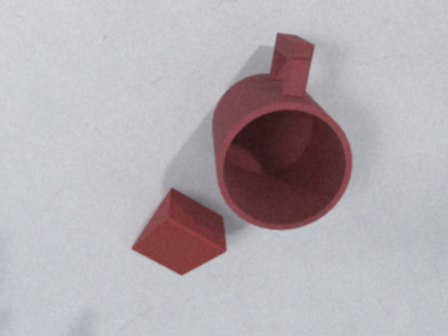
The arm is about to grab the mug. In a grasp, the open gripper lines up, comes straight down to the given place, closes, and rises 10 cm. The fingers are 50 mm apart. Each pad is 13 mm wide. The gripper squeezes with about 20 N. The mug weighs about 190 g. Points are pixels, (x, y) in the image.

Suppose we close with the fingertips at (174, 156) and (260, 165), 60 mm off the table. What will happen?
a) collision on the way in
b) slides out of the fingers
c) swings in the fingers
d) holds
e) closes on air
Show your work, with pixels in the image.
Way in: clear.
The fingers overlap it by 25 mm from their tips.
Width at the pads: 6 mm
Once gripped, the pads press on it about 5° from head-on.
Weight: about 190 g
Center of mass: (273, 132), 36 mm horizontally from the middle of where it's gripped
The pads can hold that.
Answer: d
